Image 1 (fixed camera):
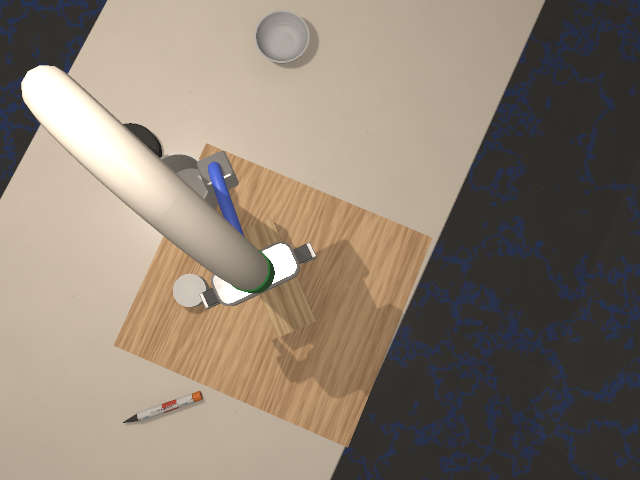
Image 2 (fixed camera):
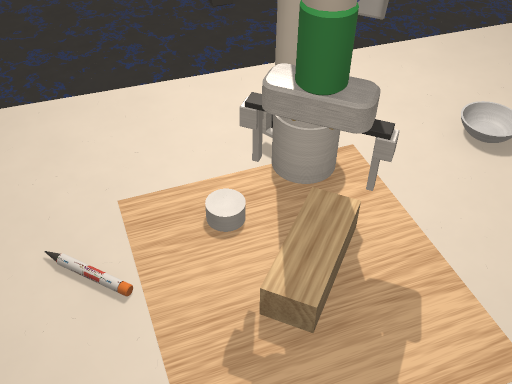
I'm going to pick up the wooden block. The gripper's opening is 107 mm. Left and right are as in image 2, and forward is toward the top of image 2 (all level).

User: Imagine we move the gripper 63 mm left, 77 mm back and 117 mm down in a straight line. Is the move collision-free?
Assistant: No.
